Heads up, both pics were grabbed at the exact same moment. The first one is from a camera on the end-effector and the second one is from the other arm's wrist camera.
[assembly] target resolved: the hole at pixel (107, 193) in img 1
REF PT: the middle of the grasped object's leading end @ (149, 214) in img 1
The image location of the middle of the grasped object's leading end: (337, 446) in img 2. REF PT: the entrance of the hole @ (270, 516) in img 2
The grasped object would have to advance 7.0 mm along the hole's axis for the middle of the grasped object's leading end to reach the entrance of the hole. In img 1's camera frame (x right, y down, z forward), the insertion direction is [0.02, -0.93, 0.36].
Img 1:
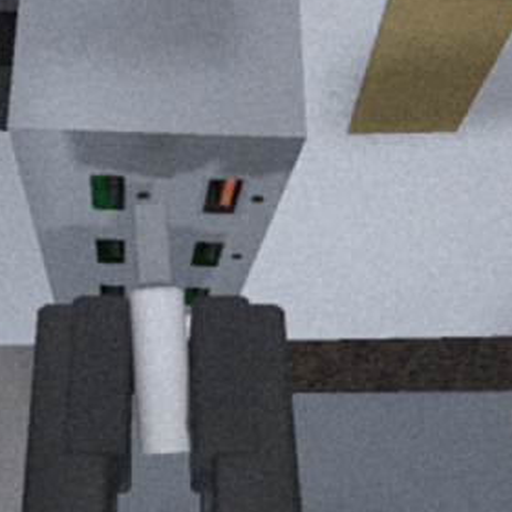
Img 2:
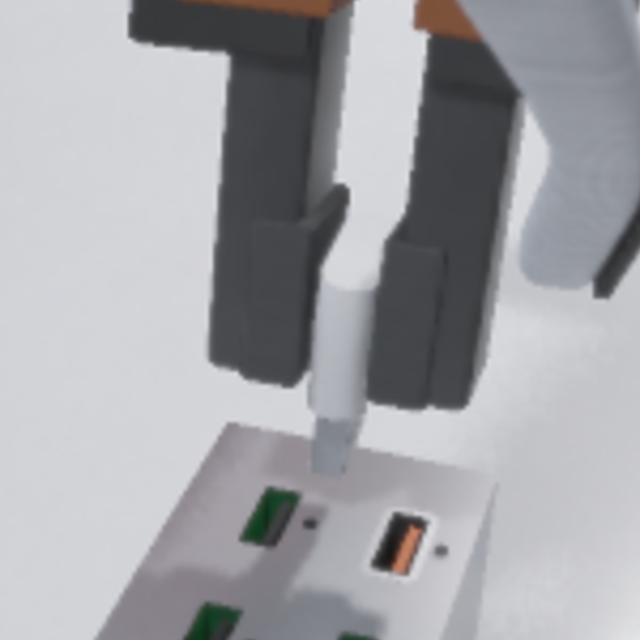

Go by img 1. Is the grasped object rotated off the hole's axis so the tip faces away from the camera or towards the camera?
Towards
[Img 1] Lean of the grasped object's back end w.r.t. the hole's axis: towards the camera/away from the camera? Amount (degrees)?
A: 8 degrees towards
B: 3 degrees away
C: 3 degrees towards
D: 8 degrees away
D
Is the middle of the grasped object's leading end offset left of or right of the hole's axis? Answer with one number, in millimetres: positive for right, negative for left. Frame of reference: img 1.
6.3
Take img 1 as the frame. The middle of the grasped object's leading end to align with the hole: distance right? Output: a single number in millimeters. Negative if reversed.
-6.3
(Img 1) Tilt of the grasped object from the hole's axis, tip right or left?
Left
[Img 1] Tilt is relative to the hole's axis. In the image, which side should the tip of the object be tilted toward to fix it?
Right
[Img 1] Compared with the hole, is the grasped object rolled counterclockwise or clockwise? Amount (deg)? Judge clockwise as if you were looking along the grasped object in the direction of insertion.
Counterclockwise, 1 degree
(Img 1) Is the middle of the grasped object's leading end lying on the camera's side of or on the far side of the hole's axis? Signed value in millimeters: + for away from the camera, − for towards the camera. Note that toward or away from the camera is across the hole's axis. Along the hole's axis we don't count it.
-8.7
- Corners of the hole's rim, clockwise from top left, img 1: (88, 174), (124, 175), (124, 210), (92, 209)
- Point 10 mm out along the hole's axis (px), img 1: (105, 254)
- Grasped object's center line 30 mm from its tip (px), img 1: (164, 430)
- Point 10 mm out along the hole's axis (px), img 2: (271, 454)
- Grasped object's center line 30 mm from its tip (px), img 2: (360, 268)
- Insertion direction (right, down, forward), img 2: [-0.07, 0.71, 0.70]
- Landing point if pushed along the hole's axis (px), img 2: (335, 489)
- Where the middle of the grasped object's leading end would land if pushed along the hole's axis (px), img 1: (150, 169)
